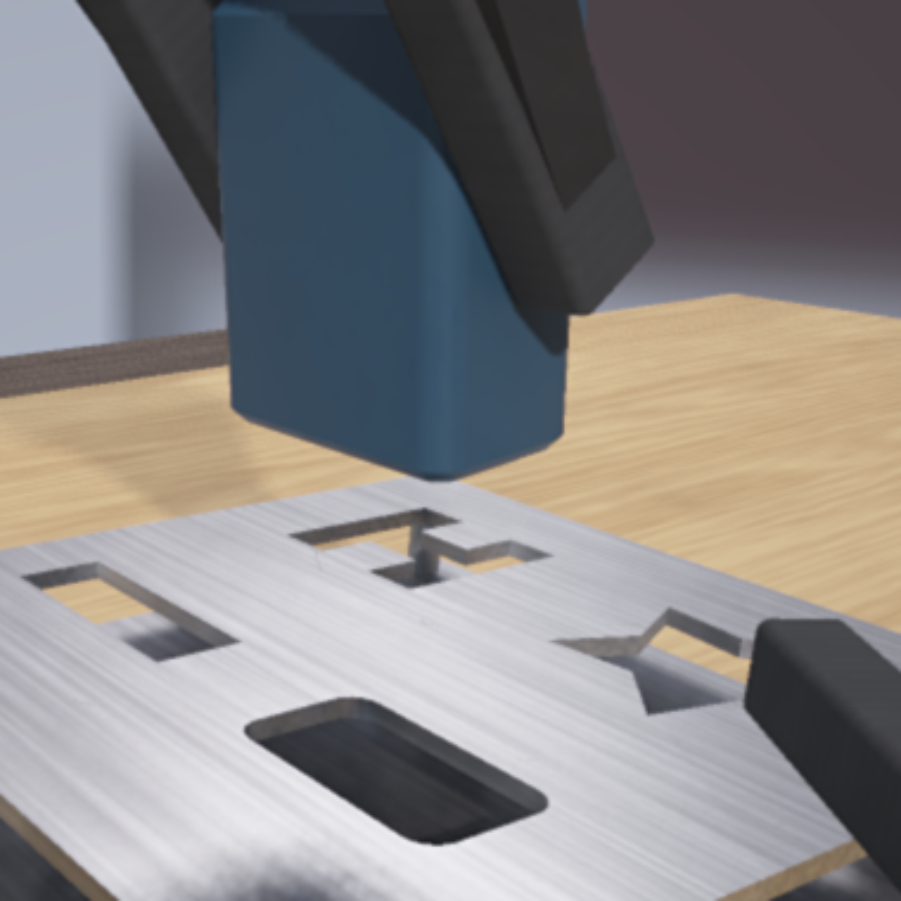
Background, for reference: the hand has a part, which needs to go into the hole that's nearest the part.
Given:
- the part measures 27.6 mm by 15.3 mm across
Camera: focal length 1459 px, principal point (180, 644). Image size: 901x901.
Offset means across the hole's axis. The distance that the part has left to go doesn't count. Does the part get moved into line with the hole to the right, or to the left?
right
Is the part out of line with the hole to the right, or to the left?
left
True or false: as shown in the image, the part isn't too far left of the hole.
False
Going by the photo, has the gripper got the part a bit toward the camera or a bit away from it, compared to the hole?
A bit toward the camera, 1.1 mm.
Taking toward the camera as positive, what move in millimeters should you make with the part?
-1.1 mm
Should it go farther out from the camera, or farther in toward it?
Farther out from the camera, 1.1 mm.
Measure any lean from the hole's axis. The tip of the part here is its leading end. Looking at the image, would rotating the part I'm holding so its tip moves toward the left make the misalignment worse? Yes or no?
No
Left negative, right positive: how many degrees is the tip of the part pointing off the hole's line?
4°
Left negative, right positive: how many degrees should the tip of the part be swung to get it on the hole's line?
-4°
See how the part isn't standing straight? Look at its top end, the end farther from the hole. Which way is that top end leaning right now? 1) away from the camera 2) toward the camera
2
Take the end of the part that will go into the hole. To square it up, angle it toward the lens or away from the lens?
Toward the lens
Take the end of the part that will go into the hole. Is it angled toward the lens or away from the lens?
Away from the lens
